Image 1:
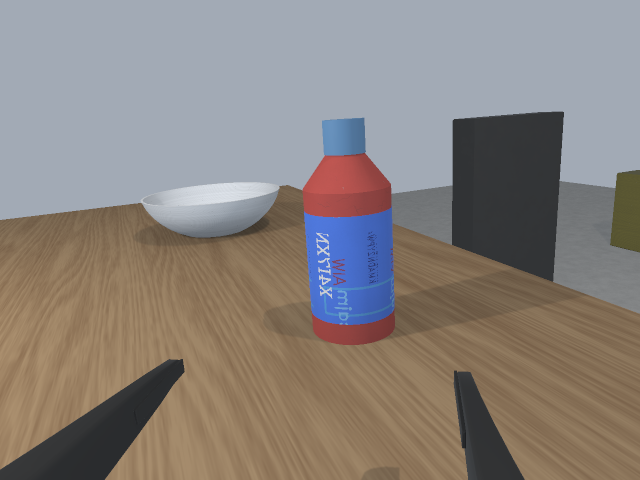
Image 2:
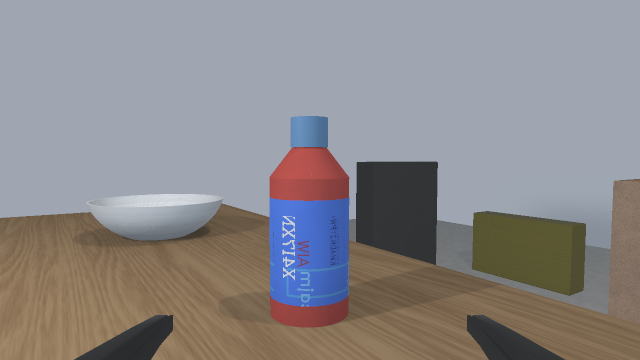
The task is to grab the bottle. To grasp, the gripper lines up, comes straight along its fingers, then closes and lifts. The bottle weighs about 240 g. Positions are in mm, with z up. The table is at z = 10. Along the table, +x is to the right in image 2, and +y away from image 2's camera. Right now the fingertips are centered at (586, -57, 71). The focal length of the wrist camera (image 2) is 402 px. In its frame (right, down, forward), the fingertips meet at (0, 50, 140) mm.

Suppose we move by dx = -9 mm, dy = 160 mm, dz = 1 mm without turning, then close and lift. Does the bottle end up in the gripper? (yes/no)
yes

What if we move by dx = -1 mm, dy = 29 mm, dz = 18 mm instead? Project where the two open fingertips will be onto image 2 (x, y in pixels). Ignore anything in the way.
(194, 251) and (438, 251)

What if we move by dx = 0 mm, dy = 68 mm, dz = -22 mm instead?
(221, 309) and (418, 309)

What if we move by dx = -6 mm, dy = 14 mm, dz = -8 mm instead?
(171, 329) and (437, 329)

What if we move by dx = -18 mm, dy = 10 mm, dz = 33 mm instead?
(131, 223) and (408, 223)
